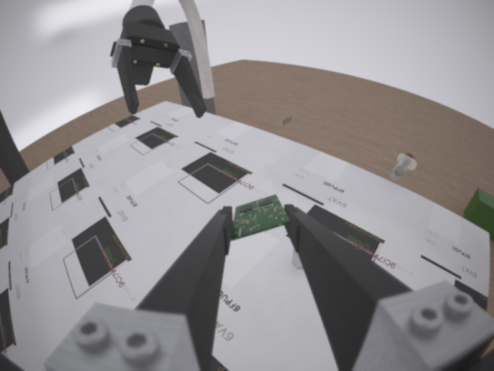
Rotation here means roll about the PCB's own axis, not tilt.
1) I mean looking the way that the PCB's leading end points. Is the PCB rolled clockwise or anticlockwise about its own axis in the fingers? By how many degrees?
anticlockwise, 16 degrees
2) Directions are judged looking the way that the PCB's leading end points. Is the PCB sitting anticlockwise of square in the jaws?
yes
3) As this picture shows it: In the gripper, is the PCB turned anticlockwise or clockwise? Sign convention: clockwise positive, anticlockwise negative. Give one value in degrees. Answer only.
-16
